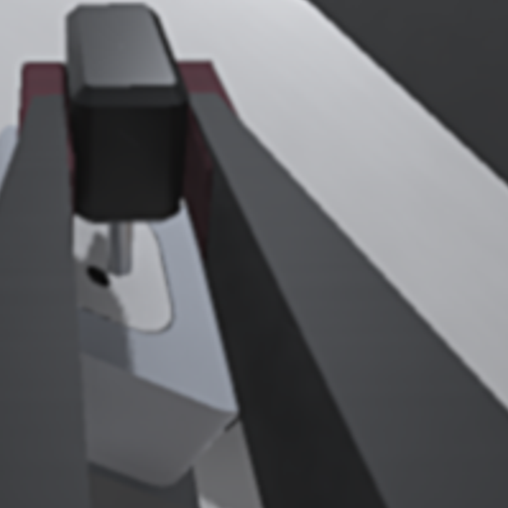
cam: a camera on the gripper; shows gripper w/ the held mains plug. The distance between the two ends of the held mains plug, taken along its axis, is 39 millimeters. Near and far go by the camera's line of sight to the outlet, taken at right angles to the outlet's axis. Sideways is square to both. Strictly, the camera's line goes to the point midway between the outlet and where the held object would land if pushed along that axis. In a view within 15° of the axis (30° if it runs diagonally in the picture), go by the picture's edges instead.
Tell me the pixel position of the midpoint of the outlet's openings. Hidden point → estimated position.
[95, 242]
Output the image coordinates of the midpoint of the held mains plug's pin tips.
[114, 237]
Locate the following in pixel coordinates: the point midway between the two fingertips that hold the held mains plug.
[116, 100]
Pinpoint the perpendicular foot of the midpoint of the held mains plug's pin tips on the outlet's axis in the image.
[106, 226]
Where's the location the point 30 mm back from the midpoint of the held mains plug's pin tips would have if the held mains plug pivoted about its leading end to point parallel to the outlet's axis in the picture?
[206, 109]
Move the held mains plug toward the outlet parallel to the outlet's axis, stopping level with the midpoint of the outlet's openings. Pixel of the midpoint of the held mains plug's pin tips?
[103, 253]
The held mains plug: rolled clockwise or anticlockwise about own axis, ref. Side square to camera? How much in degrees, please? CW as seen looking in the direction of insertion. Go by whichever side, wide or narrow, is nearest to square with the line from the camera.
anticlockwise, 5.7 degrees
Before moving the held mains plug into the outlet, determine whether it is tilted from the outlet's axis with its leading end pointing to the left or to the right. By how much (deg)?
right, 27.0 degrees
